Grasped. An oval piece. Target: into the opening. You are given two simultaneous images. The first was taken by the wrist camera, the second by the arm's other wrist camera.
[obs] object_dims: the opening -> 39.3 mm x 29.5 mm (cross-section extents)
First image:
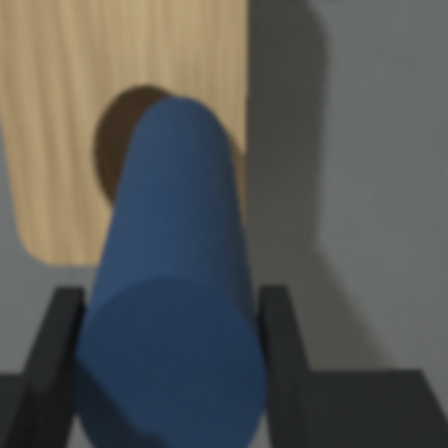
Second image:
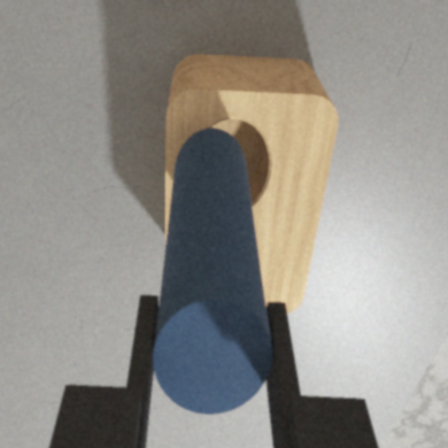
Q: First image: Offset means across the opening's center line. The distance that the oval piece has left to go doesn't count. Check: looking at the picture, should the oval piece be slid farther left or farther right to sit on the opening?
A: Farther left
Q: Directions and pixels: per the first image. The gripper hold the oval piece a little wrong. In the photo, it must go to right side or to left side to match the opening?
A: Left side
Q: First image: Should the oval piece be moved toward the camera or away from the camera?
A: away from the camera
